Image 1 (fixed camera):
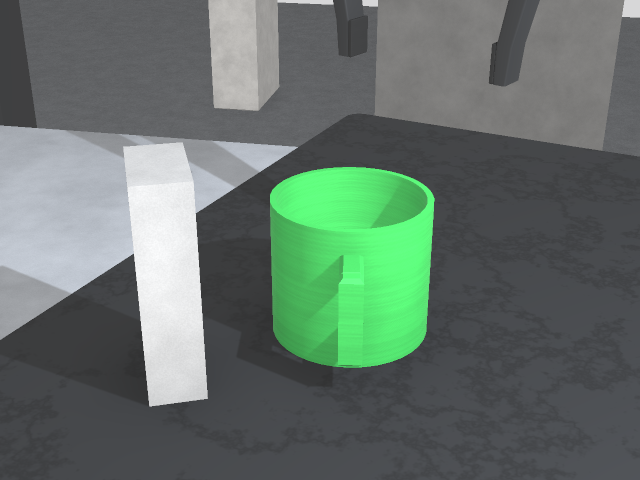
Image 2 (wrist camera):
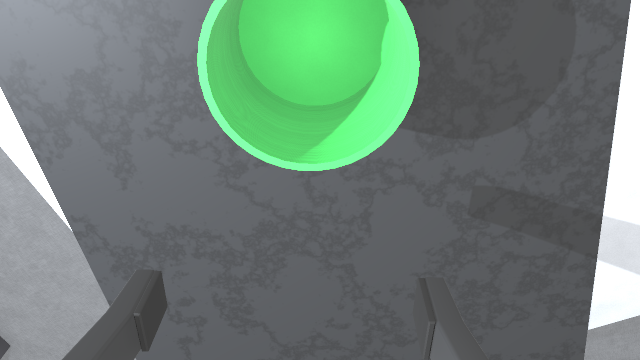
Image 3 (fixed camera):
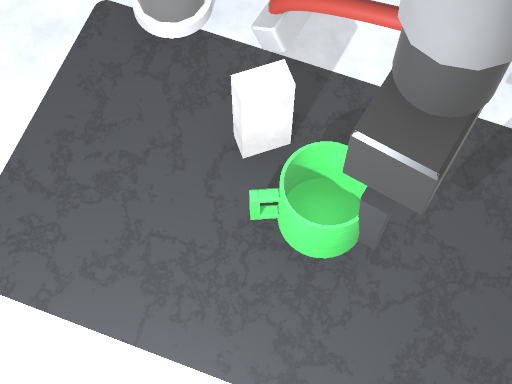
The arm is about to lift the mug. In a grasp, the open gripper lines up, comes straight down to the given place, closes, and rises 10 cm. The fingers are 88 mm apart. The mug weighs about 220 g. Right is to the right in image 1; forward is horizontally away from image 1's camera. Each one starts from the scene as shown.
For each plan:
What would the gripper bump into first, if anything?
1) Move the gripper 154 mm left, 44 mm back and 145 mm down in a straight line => The mug
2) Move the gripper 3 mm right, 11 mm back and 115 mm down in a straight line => Nothing
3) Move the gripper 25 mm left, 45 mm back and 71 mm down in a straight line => The mug
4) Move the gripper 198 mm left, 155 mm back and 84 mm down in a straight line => Nothing
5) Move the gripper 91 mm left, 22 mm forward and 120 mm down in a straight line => The mug
